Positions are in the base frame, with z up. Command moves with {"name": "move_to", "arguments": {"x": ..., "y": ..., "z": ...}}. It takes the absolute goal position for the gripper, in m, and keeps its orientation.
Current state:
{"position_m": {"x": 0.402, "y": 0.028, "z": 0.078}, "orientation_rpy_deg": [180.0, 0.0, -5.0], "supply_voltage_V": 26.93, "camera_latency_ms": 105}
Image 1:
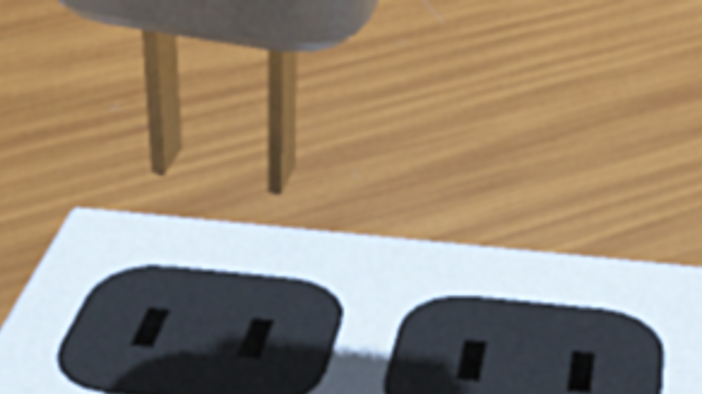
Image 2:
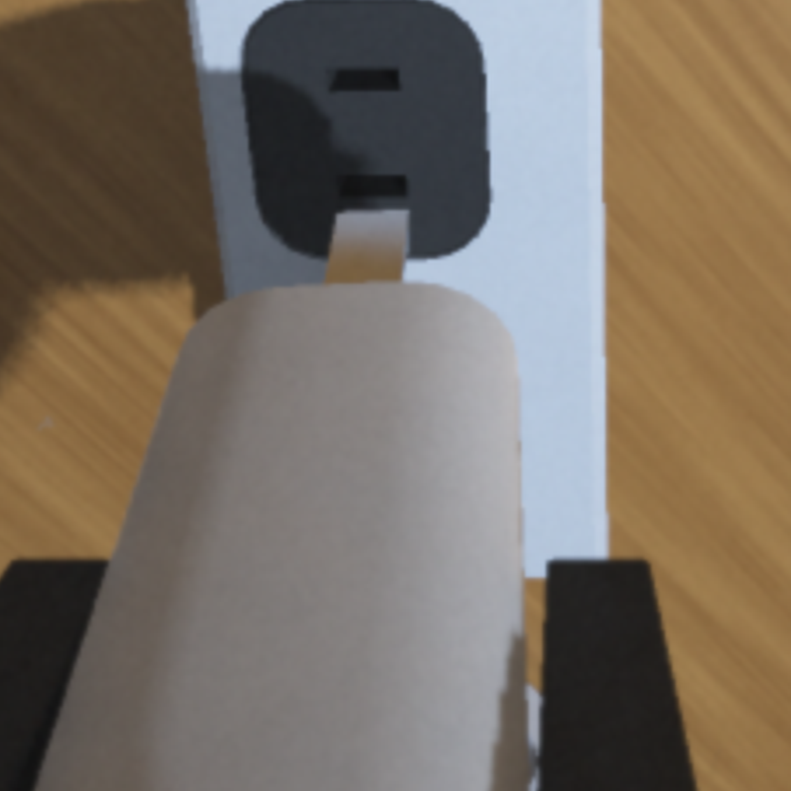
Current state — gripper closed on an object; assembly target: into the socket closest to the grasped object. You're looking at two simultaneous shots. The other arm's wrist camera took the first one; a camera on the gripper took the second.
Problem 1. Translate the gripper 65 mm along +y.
{"name": "move_to", "arguments": {"x": 0.402, "y": 0.093, "z": 0.078}}
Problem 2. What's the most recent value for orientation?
[180.0, 0.0, -5.0]
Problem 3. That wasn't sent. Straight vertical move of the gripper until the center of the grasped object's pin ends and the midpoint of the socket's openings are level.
{"name": "move_to", "arguments": {"x": 0.402, "y": 0.028, "z": 0.060}}
